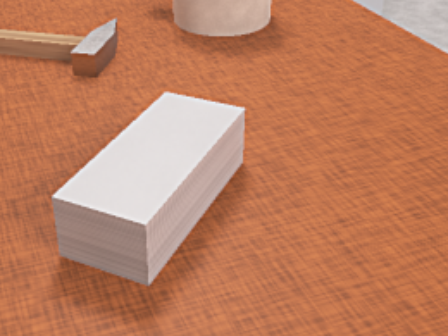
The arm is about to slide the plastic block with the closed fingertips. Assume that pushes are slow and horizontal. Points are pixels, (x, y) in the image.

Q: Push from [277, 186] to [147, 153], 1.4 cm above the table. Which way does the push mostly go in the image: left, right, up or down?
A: left

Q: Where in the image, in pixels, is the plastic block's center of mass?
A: [158, 177]

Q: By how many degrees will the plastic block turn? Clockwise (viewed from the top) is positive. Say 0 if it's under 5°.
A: -47
